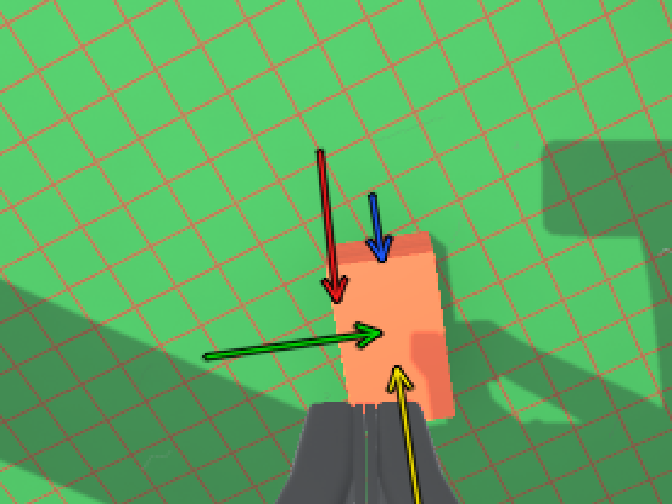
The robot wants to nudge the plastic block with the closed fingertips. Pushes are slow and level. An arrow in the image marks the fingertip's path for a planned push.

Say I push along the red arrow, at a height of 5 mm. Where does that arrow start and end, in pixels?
From [320, 151] to [336, 299]

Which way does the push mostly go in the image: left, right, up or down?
down

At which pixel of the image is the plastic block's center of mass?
[391, 330]

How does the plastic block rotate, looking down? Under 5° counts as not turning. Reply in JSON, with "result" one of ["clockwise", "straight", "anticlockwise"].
{"result": "anticlockwise"}
